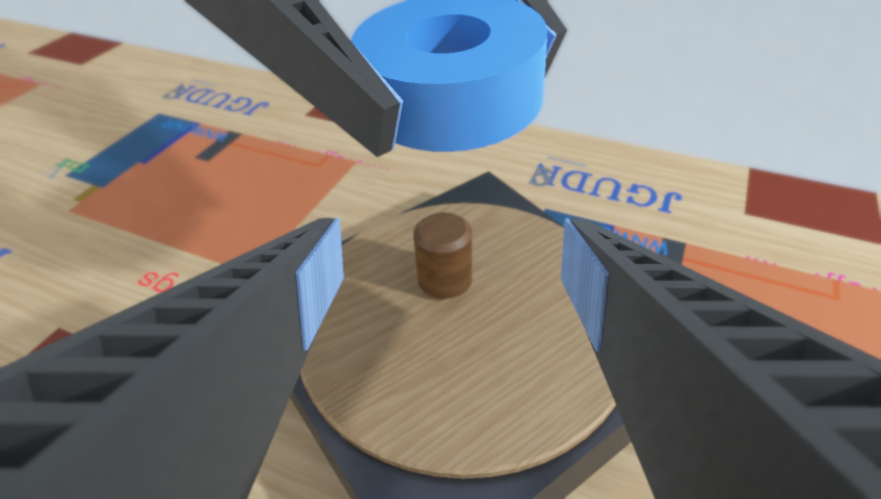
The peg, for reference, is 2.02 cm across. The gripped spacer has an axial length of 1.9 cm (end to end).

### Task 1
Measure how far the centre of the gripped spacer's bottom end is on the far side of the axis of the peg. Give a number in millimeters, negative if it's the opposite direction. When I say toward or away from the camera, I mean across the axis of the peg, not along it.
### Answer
4
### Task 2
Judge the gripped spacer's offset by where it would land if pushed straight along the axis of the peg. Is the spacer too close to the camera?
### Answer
No.
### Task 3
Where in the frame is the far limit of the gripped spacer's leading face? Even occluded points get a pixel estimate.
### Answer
(449, 55)
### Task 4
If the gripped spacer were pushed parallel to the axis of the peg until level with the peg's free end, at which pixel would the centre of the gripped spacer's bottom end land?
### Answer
(456, 220)
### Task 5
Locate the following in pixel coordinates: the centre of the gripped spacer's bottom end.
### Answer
(452, 98)
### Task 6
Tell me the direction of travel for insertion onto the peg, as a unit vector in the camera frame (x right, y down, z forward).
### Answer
[0.03, 0.71, 0.70]
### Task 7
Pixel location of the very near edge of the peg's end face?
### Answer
(442, 244)
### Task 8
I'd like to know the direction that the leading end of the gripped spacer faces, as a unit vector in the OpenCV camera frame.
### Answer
[0.07, 0.69, 0.72]
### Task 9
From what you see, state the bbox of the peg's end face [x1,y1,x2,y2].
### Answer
[418, 212, 466, 244]
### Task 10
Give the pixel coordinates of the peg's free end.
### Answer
(442, 227)
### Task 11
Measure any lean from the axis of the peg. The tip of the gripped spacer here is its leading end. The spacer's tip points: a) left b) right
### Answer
b
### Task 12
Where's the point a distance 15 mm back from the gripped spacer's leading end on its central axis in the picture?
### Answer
(449, 48)
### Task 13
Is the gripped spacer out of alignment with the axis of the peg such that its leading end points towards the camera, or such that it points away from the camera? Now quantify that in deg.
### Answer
away, 2°
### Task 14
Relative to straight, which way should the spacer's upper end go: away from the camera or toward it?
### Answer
Its upper end should go away from the camera.
